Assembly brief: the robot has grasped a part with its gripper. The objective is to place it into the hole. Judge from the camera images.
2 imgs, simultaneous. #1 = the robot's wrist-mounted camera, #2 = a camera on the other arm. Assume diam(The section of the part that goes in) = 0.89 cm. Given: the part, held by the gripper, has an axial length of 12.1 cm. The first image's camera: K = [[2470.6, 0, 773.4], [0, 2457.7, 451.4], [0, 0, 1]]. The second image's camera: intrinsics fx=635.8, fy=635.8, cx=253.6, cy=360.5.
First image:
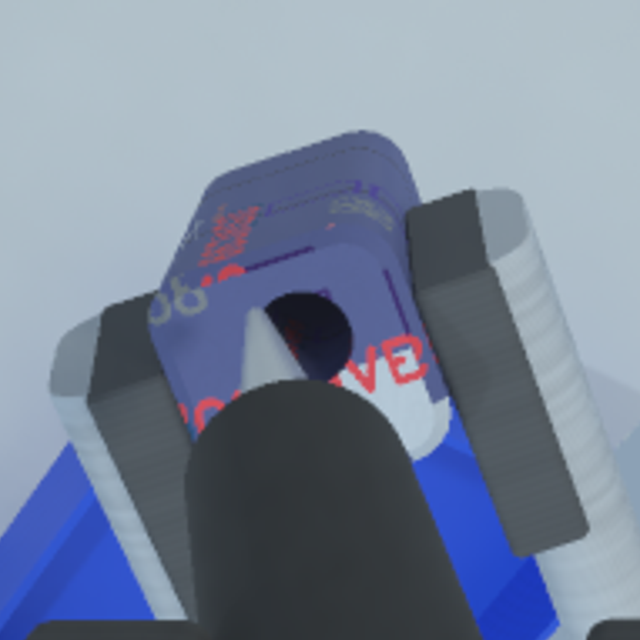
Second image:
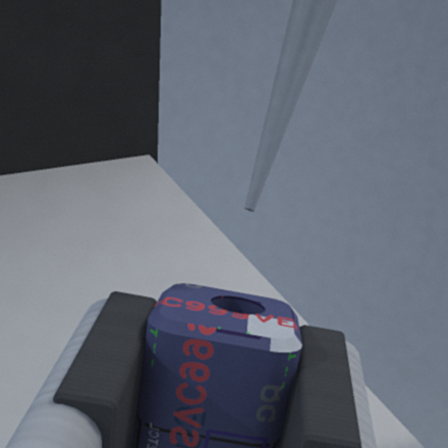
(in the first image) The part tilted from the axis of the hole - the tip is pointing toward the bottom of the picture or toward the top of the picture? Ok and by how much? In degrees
1° down
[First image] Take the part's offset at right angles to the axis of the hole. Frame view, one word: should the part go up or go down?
down
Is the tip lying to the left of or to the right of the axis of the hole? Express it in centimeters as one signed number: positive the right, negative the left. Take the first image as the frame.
-0.3
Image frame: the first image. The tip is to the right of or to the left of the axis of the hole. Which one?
Left
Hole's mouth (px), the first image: [302, 339]
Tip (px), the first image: [256, 317]
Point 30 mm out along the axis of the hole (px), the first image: [282, 433]
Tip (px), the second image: [249, 209]
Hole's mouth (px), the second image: [238, 304]
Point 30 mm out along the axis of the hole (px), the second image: [271, 118]
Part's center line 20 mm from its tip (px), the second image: [287, 88]
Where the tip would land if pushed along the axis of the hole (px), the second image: [234, 293]
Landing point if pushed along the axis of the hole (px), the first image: [268, 278]
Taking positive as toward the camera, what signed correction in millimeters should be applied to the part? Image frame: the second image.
+7 mm
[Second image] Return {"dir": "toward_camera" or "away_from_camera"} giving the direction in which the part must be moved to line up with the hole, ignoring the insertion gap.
{"dir": "toward_camera"}
